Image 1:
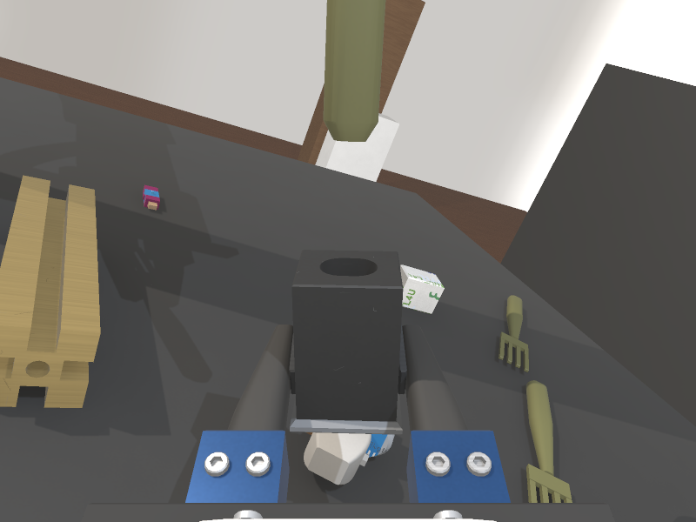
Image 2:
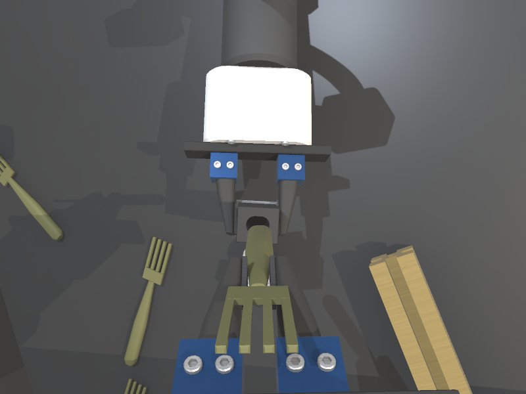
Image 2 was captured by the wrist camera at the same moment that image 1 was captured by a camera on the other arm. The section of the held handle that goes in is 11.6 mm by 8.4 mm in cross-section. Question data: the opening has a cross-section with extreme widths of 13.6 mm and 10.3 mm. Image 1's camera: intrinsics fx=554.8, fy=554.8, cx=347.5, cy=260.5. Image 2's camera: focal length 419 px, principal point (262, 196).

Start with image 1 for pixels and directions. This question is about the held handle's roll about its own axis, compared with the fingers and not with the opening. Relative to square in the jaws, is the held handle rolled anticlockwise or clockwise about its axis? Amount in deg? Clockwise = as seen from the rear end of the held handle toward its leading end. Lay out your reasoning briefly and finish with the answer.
Across its leading end, its midline runs from (333, 139) to (366, 141)
Square in the fingers, that would run from (333, 139) to (366, 141)
So it's rolled about 0°
Answer: 0°
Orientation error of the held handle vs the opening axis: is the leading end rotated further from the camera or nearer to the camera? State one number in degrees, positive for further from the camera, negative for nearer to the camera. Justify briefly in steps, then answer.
If it were straight, the held handle would be seen about 79° from end-on
It's seen about 85° from end-on
Its rear end leans 85 - 79 = 6° further from the camera, so its leading end points nearer to the camera
Answer: -6
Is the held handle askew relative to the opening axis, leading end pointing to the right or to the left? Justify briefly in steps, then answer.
Leading end at (349, 140)
20 mm back along its center line: (354, 39)
If it were straight, that would be at (350, 39)
The difference has a component of 3.9 px to the right
At about 4.99 px/mm, that's 3.9 / 4.99 = 0.8 mm
Its rear end leans asin(0.8 / 20) = 2° that way, so its leading end points to the left
Answer: Left
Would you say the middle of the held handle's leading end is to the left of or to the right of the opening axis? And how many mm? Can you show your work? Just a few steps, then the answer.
Leading end at (349, 140), opening at (348, 266)
Gap along the axis ≈ 29.3 mm
Pushed straight in, it lands at (348, 266)
Its miss has a component of 0.0 px to the right
Scale that way ≈ 4.28 px/mm
Offset = 0.0 / 4.28 = 0.0 mm
Answer: 0.0 mm
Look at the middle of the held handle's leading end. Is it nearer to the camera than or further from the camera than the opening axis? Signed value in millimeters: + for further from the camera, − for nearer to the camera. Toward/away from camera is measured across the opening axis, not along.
0.0
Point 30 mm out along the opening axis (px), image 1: (349, 137)
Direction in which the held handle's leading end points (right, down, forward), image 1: [-0.05, 0.95, 0.30]
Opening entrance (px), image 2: (257, 225)
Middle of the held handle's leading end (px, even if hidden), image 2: (259, 231)
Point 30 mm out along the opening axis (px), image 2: (259, 231)
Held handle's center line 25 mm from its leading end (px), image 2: (259, 244)
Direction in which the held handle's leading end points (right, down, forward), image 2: [0.00, -0.14, 0.99]
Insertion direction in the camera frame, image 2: [-0.04, -0.04, 1.00]
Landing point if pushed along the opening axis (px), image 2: (257, 225)
